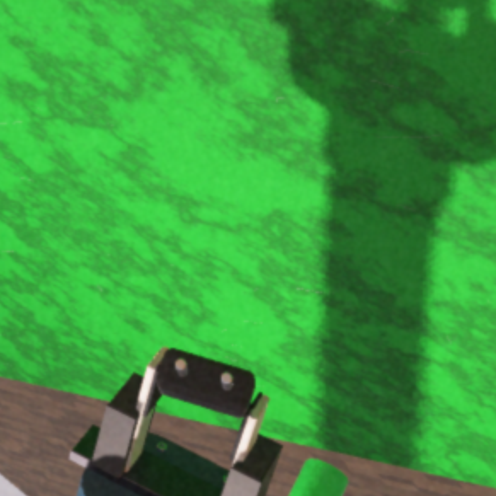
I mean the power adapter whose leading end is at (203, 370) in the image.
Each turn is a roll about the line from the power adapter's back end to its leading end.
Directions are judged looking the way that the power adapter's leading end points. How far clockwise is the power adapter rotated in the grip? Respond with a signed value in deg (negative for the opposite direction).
9.4
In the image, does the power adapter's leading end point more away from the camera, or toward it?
toward
